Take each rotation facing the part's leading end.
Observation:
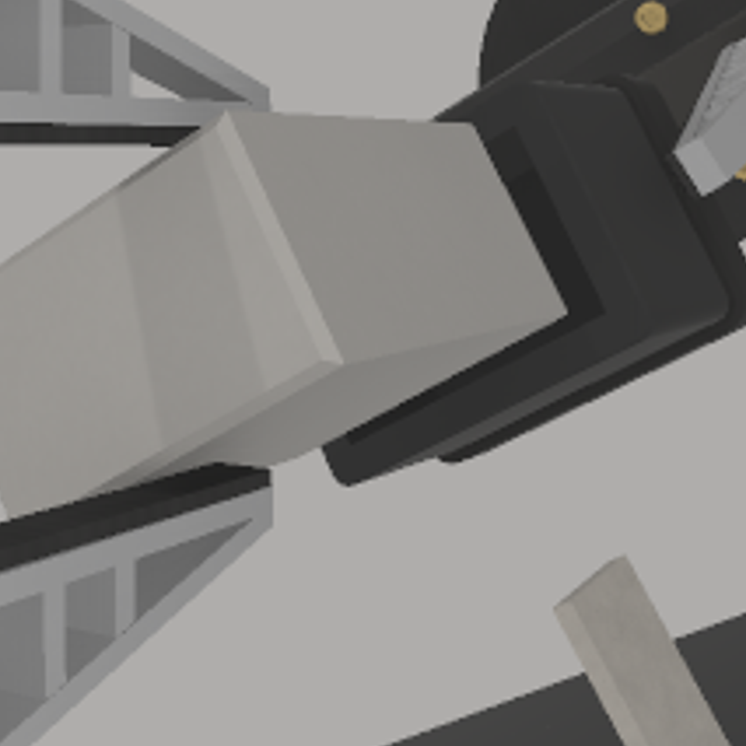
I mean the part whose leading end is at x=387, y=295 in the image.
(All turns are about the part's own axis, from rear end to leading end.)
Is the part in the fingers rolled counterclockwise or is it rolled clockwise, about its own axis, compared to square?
Clockwise
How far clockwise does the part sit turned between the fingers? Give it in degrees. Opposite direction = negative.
+29
